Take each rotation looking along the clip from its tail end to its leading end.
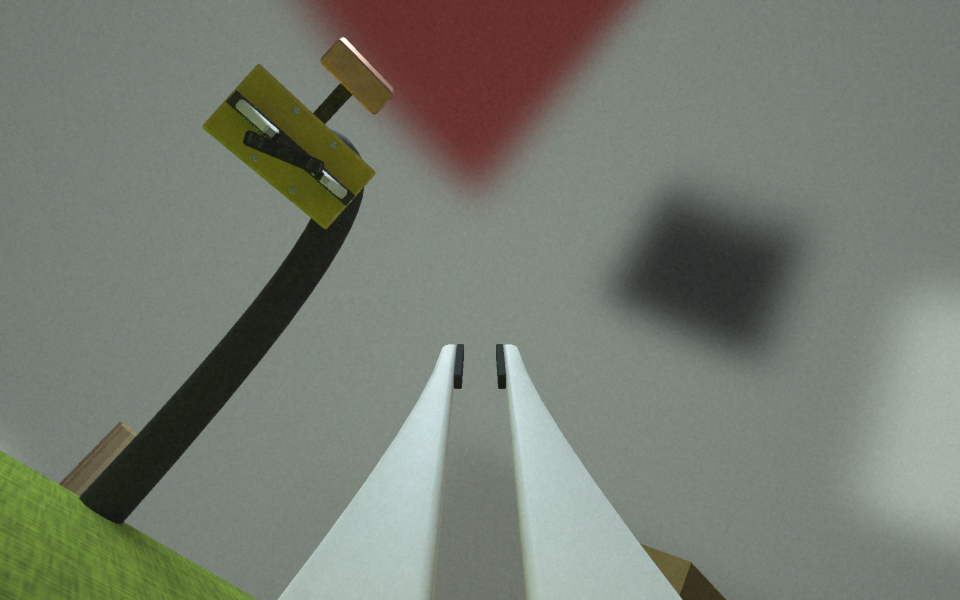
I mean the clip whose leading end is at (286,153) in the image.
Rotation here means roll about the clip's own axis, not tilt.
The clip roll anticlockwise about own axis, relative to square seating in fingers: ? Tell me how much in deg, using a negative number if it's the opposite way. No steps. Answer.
-19.9
